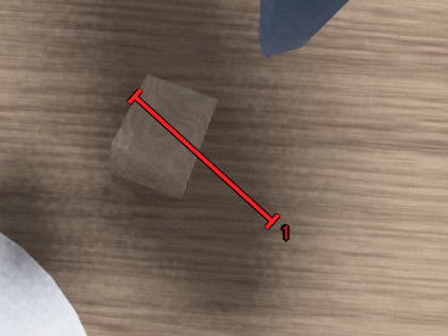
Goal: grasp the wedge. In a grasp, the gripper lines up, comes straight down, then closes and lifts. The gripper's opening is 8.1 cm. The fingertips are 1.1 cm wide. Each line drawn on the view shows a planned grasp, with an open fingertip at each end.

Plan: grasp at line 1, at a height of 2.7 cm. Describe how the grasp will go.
It slips out as the fingers close.
